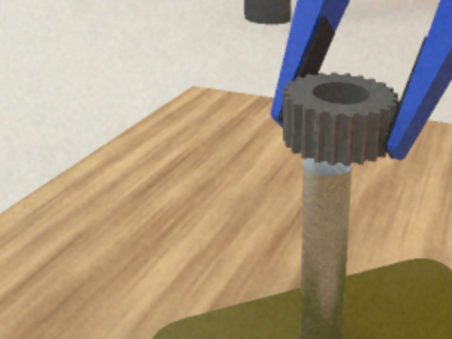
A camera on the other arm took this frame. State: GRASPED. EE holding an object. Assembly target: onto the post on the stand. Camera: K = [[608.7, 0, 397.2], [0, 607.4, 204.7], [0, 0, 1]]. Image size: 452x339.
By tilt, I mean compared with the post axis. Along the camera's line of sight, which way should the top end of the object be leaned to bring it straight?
Away from the camera
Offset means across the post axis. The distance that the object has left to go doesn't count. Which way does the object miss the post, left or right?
right
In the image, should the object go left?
Yes
